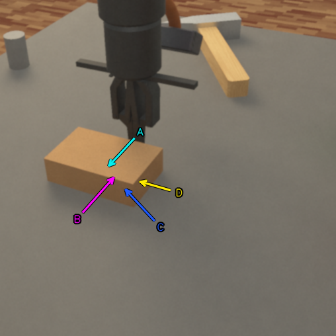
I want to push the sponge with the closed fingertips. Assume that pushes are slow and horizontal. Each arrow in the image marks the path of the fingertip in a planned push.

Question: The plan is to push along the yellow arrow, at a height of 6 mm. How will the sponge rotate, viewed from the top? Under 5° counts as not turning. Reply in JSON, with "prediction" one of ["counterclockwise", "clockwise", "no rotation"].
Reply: {"prediction": "no rotation"}

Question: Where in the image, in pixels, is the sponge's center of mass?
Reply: (104, 164)

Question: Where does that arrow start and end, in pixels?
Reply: From (169, 190) to (140, 181)
